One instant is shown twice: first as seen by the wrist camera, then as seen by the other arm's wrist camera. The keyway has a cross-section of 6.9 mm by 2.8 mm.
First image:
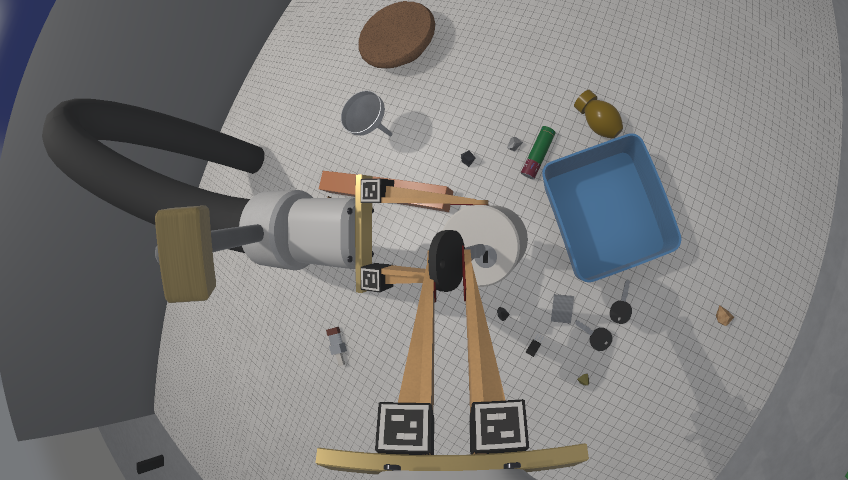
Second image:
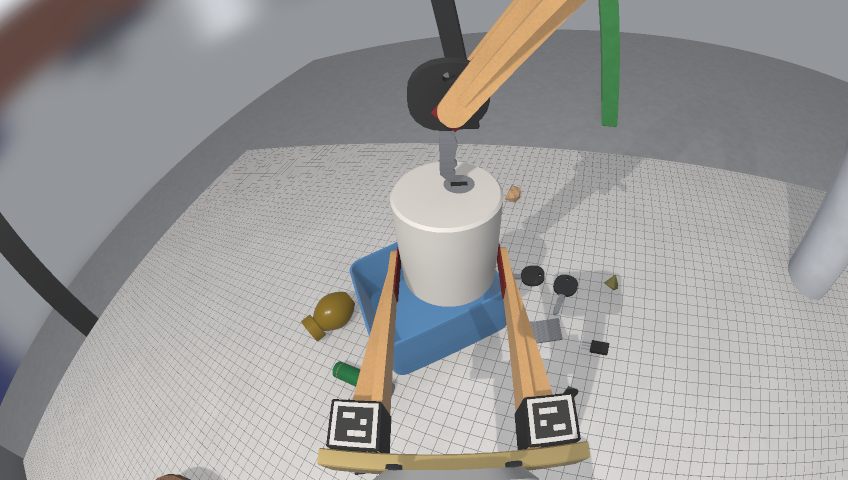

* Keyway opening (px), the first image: (485, 256)
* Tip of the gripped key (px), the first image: (483, 249)
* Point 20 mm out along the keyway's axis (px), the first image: (476, 262)
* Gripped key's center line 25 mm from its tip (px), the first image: (461, 256)
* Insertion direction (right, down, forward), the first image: [0.35, -0.09, 0.93]
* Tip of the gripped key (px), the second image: (448, 177)
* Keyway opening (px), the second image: (459, 183)
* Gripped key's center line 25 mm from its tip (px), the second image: (448, 127)
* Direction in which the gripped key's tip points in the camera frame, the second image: [0.03, 0.55, 0.83]
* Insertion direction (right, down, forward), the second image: [0.06, 0.70, 0.71]
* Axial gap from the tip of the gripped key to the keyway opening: 4 mm
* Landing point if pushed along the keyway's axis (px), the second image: (448, 185)
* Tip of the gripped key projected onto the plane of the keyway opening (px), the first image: (484, 248)

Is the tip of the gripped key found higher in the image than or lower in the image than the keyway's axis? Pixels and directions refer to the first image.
Higher

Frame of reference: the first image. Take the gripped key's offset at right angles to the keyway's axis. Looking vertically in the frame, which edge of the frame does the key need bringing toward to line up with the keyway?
The bottom edge

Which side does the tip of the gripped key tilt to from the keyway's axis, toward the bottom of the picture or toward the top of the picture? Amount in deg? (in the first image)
1 deg up

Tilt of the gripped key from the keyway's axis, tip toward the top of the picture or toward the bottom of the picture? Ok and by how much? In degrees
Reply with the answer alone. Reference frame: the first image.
1 deg up

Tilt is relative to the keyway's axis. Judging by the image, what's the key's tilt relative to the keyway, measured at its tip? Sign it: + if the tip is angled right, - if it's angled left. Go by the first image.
11°

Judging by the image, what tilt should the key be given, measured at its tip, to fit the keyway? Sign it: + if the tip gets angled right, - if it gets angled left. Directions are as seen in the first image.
-11°

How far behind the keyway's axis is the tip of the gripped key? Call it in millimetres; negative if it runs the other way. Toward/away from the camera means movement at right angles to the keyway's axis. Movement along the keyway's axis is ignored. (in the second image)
-1
